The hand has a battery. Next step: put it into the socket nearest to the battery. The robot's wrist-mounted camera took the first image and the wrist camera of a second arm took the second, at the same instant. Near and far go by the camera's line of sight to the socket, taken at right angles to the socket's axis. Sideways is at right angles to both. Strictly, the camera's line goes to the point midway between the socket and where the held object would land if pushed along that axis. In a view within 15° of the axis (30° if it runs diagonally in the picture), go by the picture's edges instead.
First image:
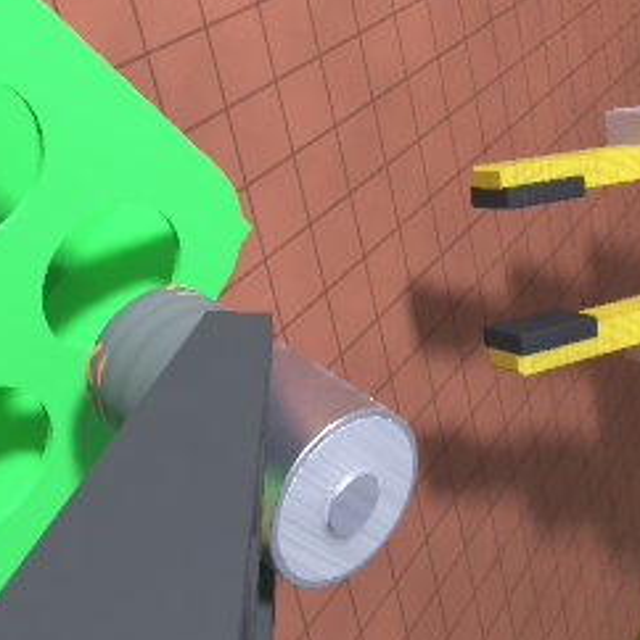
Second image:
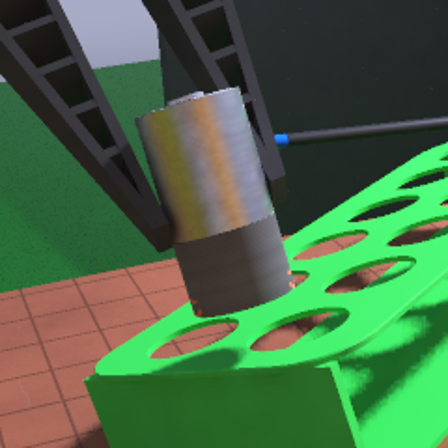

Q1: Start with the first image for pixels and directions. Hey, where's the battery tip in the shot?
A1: [156, 357]

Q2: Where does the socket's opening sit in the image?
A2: [115, 277]

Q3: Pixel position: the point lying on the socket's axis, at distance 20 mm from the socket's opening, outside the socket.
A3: [184, 323]

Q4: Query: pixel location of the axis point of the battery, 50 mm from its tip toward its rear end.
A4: [349, 499]

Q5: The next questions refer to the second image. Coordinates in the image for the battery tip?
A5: [244, 301]

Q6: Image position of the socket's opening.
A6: [297, 328]

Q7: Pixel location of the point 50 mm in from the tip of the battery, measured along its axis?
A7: [186, 102]

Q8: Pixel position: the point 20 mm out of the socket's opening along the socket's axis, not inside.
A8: [273, 254]

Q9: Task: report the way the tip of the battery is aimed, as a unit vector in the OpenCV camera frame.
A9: [0.29, 0.94, 0.20]

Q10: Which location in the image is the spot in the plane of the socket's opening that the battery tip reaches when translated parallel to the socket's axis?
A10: [259, 343]

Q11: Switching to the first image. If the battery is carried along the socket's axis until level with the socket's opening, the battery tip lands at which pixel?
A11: [119, 330]

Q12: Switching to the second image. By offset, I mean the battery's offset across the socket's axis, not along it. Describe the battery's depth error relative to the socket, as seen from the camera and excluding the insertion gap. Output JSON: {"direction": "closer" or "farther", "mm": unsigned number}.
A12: {"direction": "closer", "mm": 1.5}

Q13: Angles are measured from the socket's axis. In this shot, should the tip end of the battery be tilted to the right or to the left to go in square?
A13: It should be tilted to the right.

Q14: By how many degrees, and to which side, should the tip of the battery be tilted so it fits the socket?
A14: 2.5° to the right

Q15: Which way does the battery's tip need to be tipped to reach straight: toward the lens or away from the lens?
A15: Away from the lens, by 3.7°.

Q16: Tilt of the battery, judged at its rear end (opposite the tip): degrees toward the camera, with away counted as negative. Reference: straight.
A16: -3.7°

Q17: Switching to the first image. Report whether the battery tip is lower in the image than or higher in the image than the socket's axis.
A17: Lower

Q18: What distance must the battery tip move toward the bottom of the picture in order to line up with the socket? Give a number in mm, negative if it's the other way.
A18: -6.9
